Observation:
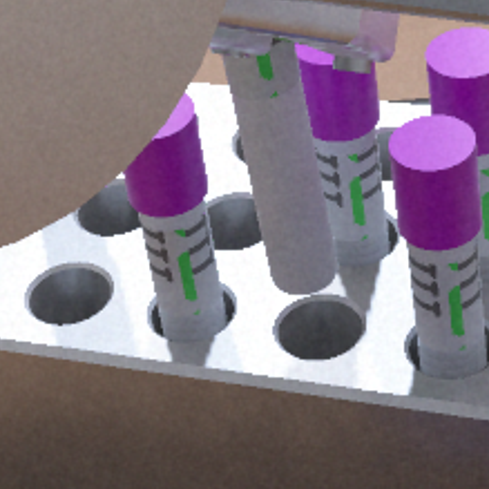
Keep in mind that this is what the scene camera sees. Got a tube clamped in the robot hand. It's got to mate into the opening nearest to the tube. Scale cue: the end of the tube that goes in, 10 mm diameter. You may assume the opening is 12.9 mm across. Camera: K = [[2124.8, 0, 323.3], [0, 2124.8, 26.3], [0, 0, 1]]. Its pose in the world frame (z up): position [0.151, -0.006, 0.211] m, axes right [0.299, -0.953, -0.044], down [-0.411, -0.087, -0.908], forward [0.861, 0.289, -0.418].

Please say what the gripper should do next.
Tilt the tube's tail end 3 degrees right and 6 degrees closer to the camera, pivoting on its tip. Move the tube 2.9 mm farther from the camera. Then push it straight in.
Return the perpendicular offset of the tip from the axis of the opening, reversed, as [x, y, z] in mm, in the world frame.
[2.9, 0.2, 0.6]
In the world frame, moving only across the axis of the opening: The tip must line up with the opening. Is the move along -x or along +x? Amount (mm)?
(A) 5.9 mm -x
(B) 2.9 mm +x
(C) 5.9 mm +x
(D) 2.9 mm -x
B
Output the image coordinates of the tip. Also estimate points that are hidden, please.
[305, 276]
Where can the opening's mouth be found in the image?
[319, 326]
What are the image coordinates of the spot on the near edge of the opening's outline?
[324, 356]
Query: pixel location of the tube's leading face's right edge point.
[335, 270]
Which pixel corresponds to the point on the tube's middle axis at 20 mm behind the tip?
[282, 164]
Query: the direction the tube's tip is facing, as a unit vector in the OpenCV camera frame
[0.16, 0.85, 0.51]
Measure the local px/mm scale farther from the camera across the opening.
4.7
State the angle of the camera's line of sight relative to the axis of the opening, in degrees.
46
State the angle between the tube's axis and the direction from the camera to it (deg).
53
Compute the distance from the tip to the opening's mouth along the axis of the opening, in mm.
13.2
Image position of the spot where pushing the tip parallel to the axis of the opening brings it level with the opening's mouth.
[315, 340]
